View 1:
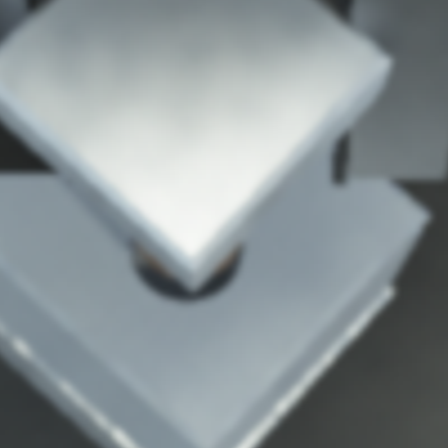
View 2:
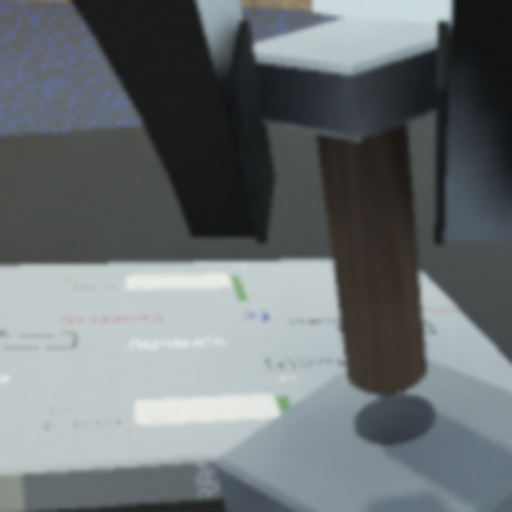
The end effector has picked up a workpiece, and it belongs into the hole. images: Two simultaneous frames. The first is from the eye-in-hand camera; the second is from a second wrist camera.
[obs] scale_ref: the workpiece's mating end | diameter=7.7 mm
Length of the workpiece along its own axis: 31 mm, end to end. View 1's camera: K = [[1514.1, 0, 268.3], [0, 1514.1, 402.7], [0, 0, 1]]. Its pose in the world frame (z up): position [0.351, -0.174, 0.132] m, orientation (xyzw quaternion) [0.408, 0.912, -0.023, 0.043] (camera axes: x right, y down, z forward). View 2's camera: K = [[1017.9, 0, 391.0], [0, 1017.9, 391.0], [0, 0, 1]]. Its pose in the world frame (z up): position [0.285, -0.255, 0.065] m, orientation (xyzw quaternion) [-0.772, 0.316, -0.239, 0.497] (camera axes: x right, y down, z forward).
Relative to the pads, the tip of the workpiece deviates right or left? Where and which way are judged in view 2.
Right
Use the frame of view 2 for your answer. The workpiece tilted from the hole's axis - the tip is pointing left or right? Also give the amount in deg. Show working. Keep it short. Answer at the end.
Tip at (387, 378)
30 mm back along its center line: (354, 57)
If it were straight, that would be at (332, 68)
The difference has a component of 23.9 px right
At about 12.54 px/mm, that's 23.9 / 12.54 = 1.9 mm
Its back end leans asin(1.9 / 30) = 4° that way, so its tip points left
Final answer: Left, 4°
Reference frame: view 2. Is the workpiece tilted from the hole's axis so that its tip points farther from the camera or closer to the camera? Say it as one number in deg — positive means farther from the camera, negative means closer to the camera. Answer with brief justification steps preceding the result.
Tip at (387, 378)
30 mm back along its center line: (354, 57)
If it were straight, that would be at (332, 68)
The difference has a component of 9.0 px farther from the camera
At about 3.81 px/mm, that's 9.0 / 3.81 = 2.4 mm
Its back end leans asin(2.4 / 30) = 5° that way, so its tip points closer to the camera
Final answer: -5
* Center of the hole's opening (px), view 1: (186, 247)
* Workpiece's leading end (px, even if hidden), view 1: (189, 226)
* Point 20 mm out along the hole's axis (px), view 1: (200, 139)
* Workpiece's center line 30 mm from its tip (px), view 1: (183, 73)
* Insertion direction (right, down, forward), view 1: [-0.10, 0.22, 0.97]
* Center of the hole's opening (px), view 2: (394, 418)
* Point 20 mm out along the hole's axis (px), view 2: (362, 236)
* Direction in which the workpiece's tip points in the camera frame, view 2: [0.09, 0.86, 0.50]
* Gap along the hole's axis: 4.8 mm
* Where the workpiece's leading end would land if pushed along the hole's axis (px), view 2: (394, 418)
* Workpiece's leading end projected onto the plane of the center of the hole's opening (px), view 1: (186, 248)
